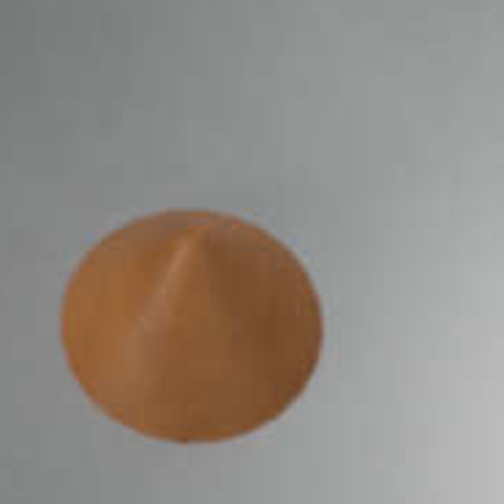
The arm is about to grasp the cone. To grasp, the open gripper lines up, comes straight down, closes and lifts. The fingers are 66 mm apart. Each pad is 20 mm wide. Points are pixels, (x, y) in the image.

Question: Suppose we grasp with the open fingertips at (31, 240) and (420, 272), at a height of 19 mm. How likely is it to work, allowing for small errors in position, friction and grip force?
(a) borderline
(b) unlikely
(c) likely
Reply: a
